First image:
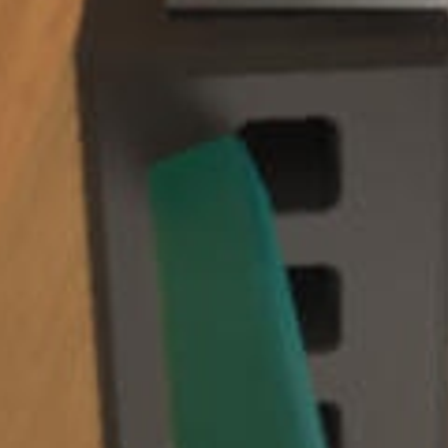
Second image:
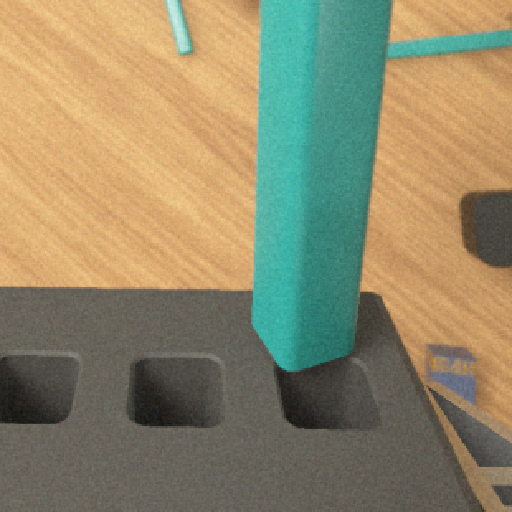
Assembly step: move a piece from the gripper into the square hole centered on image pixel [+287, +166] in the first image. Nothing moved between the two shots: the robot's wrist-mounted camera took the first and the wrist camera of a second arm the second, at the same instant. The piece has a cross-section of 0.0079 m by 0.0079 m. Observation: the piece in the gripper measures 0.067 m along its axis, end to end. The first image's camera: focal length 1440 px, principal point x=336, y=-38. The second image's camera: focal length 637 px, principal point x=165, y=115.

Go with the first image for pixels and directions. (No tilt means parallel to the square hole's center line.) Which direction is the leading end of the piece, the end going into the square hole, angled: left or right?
left
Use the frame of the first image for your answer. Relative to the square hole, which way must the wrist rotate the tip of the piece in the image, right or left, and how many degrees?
Right, 4 degrees
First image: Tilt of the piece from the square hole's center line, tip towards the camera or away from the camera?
Towards
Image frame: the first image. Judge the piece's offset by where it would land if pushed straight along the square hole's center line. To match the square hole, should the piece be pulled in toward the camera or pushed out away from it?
Pulled in
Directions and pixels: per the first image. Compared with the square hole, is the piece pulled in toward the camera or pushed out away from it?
Pushed out
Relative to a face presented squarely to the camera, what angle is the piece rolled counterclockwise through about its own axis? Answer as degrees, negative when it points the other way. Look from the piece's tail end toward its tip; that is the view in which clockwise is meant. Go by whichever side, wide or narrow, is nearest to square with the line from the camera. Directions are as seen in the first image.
14
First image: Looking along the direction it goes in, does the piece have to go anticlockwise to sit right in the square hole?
No
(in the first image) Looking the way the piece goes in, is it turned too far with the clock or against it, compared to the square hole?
Against it
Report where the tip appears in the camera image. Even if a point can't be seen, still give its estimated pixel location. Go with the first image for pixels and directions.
x=208, y=187
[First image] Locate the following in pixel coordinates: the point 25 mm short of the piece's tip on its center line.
x=240, y=391
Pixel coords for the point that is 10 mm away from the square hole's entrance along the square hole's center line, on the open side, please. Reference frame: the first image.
x=296, y=231
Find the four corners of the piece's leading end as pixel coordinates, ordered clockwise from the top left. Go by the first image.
x=149, y=168, x=233, y=134, x=265, y=205, x=184, y=238
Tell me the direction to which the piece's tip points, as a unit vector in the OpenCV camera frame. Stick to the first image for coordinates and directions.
[-0.16, -0.37, 0.92]
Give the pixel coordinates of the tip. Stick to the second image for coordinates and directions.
x=300, y=337
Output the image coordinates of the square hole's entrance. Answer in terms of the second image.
x=326, y=389
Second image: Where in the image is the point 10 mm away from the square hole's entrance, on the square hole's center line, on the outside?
x=337, y=296
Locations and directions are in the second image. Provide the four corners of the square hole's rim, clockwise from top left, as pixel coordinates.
x=274, y=356, x=360, y=357, x=386, y=427, x=287, y=426
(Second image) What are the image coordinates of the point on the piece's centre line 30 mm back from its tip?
x=321, y=45
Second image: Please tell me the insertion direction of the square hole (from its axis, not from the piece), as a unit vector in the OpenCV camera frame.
[0.00, 0.93, 0.36]
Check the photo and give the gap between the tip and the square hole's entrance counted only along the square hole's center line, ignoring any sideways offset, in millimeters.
0 mm
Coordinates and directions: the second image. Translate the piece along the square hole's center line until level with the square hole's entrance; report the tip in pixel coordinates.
x=300, y=341
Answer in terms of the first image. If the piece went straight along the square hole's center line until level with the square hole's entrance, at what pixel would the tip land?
x=208, y=184
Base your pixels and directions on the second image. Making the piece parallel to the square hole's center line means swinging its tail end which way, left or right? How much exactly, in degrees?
Right, 1°
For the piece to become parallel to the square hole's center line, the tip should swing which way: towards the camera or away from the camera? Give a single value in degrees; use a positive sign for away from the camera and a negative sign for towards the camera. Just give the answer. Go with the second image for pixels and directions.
-4
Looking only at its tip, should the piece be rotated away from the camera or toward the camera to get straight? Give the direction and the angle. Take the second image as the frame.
Toward the camera, 4°
